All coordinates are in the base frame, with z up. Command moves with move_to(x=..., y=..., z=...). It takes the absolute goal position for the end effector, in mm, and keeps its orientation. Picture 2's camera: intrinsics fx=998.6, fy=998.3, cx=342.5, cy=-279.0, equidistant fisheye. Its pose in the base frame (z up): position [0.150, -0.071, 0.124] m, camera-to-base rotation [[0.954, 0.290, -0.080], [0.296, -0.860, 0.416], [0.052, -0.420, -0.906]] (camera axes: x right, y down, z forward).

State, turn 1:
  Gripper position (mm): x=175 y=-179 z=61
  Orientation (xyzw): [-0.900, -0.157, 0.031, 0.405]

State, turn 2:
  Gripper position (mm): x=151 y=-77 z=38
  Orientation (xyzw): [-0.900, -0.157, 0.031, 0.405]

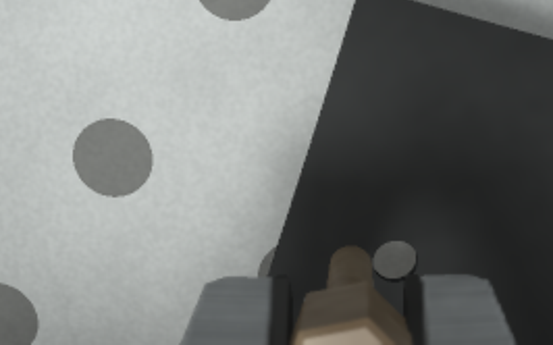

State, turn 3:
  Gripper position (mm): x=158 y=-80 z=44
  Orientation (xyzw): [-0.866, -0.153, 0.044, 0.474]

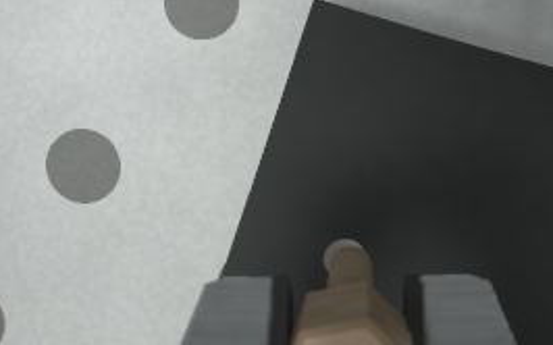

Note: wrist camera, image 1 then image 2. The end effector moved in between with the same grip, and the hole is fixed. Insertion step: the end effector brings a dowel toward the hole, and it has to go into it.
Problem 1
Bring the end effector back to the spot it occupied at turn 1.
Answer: move_to(x=175, y=-179, z=61)
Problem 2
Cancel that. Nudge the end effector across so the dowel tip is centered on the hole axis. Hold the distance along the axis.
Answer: move_to(x=158, y=-80, z=44)
